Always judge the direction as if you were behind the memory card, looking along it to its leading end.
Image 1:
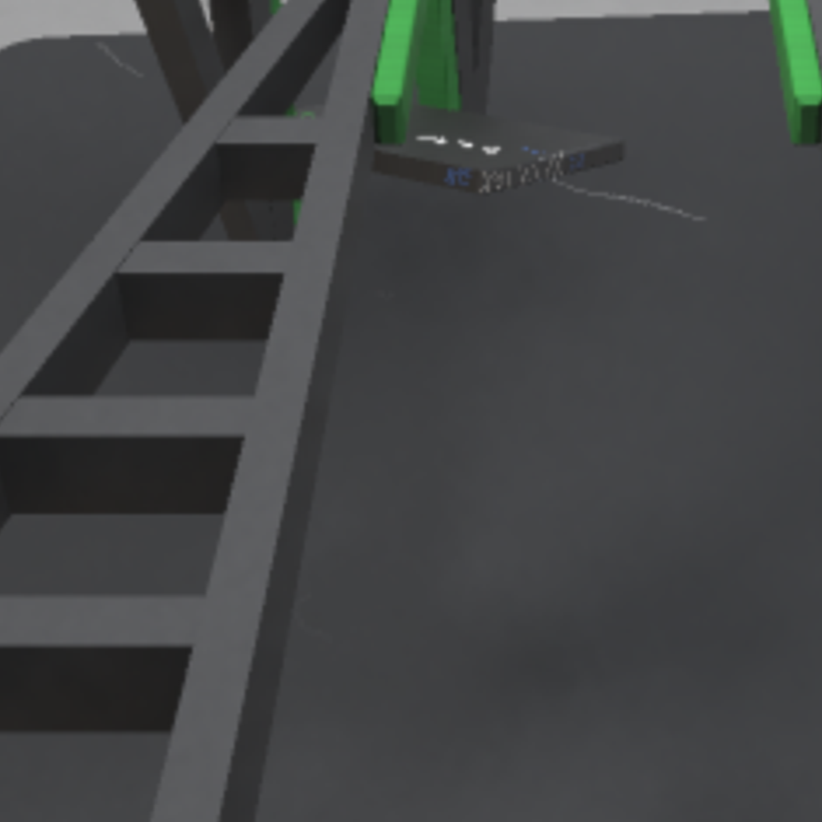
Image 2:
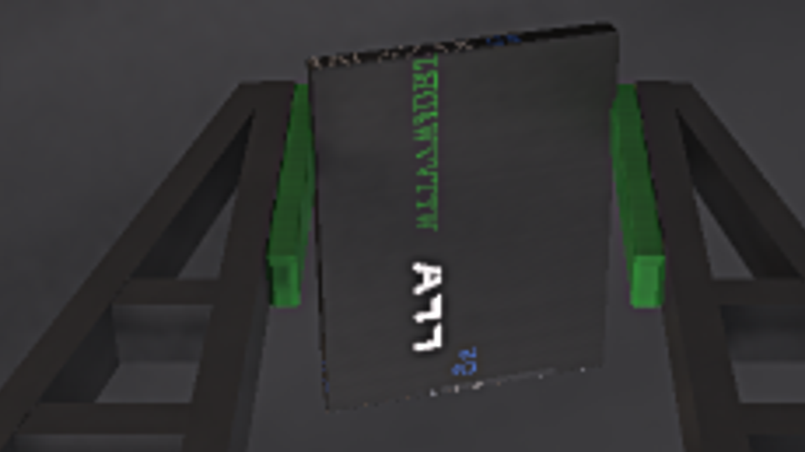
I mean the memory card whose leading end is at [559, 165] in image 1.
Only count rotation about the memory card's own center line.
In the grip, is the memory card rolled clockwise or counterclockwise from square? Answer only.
Counterclockwise
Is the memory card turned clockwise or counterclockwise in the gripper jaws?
Counterclockwise
